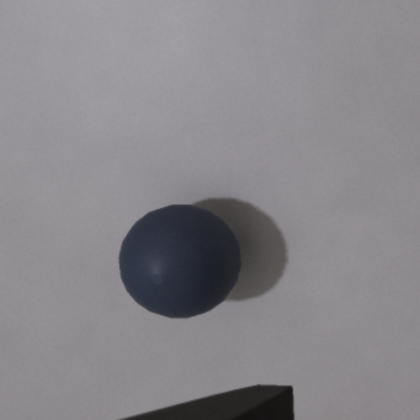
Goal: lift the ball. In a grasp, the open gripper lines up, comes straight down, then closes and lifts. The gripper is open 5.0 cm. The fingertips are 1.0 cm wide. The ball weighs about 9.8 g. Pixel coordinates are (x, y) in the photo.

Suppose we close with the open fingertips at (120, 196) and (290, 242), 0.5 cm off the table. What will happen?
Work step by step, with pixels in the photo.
Way in: clear.
The fingers overlap it by 2.6 cm from their tips.
Width at the pads: 3.0 cm
Once gripped, the pads press on it head-on.
Weight: about 9.8 g
Center of mass: (181, 261), 1.0 cm horizontally from the middle of where it's gripped
The pads can hold that.
Answer: It's held firmly, and lifts cleanly.
